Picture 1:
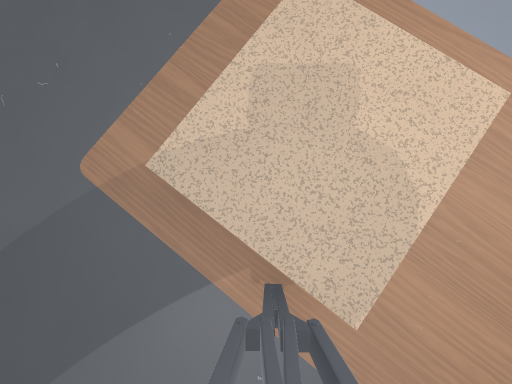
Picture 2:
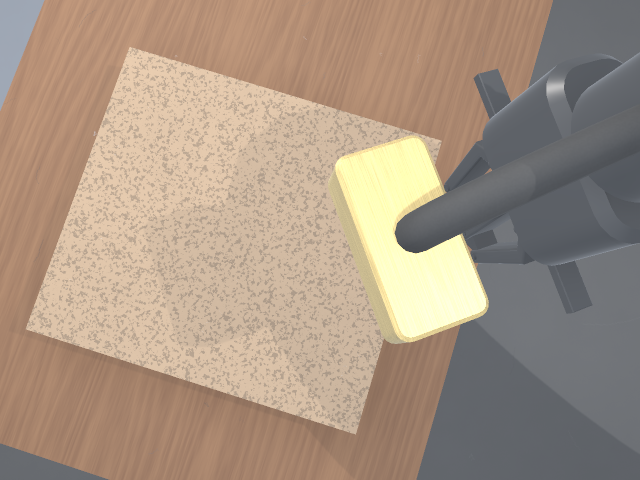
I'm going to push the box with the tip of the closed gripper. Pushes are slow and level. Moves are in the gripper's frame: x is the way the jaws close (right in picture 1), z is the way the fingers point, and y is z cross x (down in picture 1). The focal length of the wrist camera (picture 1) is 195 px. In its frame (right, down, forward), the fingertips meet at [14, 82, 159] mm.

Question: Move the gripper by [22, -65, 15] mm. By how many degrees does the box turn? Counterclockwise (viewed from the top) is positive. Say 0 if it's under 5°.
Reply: 0

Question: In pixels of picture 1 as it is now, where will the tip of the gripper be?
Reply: [298, 210]
